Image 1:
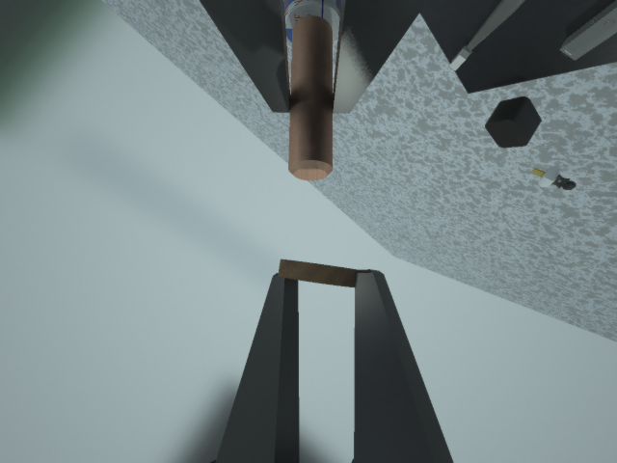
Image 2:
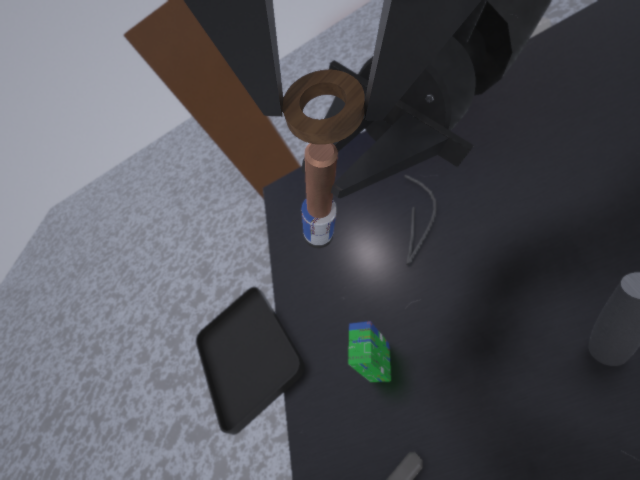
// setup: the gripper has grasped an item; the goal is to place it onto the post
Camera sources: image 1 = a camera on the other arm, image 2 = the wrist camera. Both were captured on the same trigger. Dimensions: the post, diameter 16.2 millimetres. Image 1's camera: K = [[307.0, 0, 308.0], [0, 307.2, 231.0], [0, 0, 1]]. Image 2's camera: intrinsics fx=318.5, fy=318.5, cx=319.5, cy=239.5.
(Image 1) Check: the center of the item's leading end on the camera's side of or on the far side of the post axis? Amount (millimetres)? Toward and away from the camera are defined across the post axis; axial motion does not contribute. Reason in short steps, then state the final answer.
Image 1: leading end at [321, 264], post at [310, 174]
Image 2: leading end at [324, 112], post at [321, 150]
Let g be the gap along the axis, d the offset away from image 1's camera, and s the offset to the right in image 1
s ≈ 4.4 mm
In image 1 it looks 31.5 mm out along the axis: 0.93 g + 0.37 d - 0.01 s = 31.5
In image 2 it looks 13.9 mm out along the axis: 0.59 g - 0.65 d - 0.48 s = 13.9
Solving: g = 32.1 mm, d = 4.5 mm
So: far side, 4.5 mm
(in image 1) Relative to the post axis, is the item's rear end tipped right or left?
left
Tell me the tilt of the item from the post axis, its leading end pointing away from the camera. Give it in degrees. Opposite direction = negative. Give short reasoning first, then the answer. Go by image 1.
If it were straight, the item would be seen about 85° from end-on
It's seen about 89° from end-on
Its rear end leans 89 - 85 = 4° away from the camera, so its leading end points towards the camera
So: -4
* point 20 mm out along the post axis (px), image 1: [309, 228]
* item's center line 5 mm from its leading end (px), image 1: [319, 279]
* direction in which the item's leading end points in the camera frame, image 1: [0.14, -0.98, 0.12]
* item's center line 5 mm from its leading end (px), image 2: [323, 102]
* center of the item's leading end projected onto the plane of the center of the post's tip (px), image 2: [322, 162]
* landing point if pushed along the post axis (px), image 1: [322, 179]
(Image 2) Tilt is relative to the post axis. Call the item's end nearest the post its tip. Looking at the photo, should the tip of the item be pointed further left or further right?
It should be pointed further left.
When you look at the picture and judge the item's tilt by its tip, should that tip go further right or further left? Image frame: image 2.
The tip should go further left.
